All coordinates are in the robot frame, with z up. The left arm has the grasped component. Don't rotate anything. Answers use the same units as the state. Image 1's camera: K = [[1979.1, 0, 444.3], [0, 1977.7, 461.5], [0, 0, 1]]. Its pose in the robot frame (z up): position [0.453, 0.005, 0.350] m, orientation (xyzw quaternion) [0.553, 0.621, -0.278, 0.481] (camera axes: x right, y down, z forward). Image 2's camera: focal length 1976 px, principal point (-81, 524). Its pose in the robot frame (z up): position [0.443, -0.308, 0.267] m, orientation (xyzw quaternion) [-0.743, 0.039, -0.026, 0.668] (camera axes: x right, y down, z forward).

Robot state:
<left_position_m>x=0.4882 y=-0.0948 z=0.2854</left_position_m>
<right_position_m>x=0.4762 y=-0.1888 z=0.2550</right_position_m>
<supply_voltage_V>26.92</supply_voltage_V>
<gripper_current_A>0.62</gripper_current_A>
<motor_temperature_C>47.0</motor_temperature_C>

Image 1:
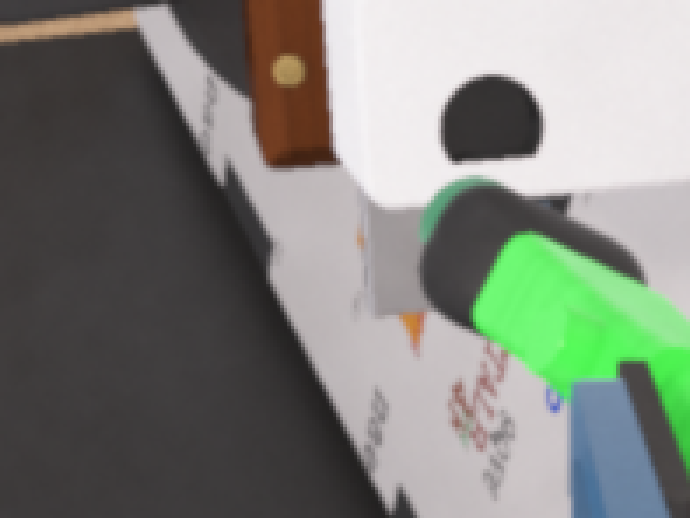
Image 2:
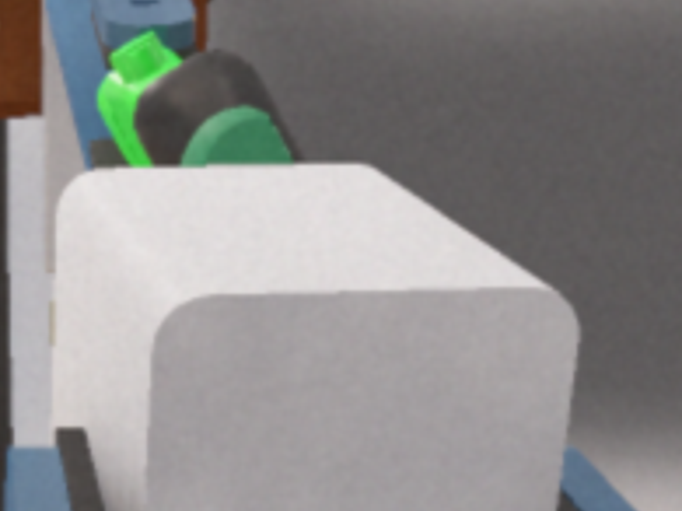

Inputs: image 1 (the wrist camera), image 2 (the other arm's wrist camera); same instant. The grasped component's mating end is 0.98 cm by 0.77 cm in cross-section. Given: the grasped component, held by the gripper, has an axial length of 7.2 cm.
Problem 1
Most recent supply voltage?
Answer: 26.92 V

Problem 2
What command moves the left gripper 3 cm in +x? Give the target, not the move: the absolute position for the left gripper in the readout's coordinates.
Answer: x=0.5182 y=-0.0948 z=0.2854

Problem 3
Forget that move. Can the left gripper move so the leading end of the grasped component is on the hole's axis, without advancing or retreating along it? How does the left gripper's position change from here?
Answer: x=-0.0054 y=0.0019 z=-0.0066
